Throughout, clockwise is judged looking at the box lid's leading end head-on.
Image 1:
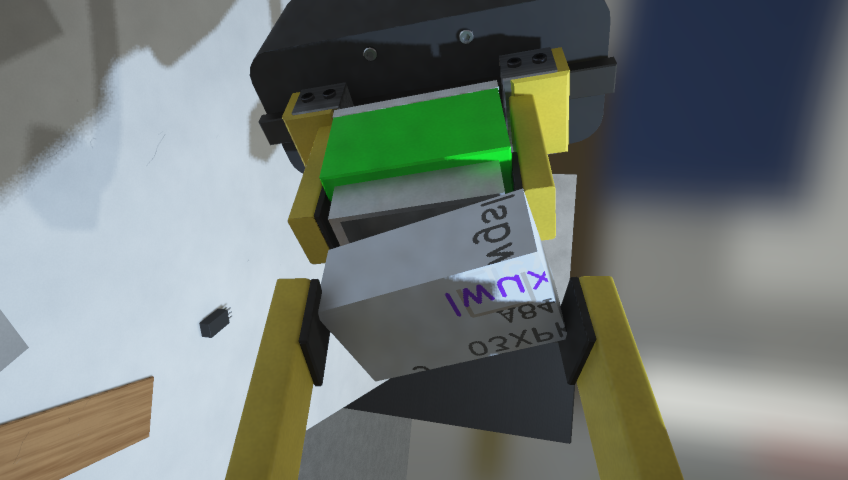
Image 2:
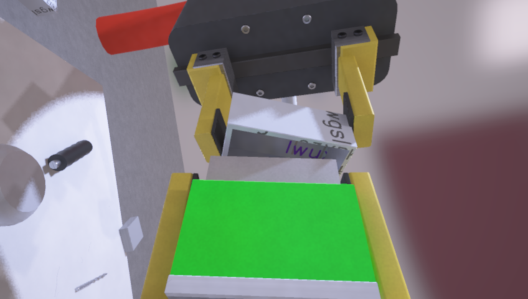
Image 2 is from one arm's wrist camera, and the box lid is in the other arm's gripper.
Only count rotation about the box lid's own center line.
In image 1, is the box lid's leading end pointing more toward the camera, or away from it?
Away

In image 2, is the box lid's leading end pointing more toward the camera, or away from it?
Toward

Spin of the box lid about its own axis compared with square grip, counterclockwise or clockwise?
Clockwise
